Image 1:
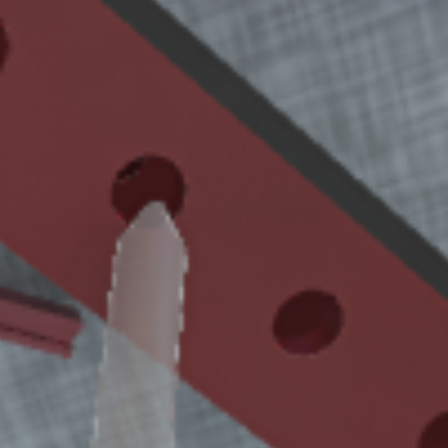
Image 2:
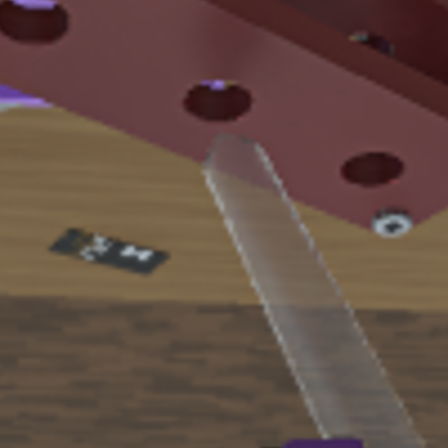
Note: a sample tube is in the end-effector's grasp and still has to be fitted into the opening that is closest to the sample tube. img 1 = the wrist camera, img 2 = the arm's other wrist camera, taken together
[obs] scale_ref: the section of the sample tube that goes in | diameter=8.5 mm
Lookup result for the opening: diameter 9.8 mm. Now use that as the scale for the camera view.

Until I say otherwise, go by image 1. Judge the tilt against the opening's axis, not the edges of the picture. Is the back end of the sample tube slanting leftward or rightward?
It slants leftward.
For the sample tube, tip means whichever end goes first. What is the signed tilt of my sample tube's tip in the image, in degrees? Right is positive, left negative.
13.2°
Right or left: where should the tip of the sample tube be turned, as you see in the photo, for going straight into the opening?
left
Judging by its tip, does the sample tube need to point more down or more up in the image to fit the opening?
down
